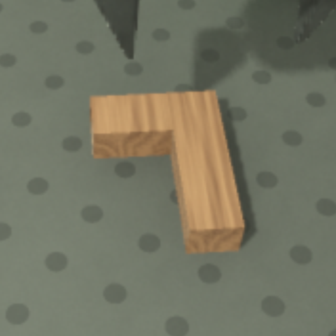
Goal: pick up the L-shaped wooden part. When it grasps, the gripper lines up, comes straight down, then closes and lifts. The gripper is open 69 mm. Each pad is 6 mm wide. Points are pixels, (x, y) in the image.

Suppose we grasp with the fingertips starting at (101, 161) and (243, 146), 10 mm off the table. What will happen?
It's held firmly, and lifts cleanly.
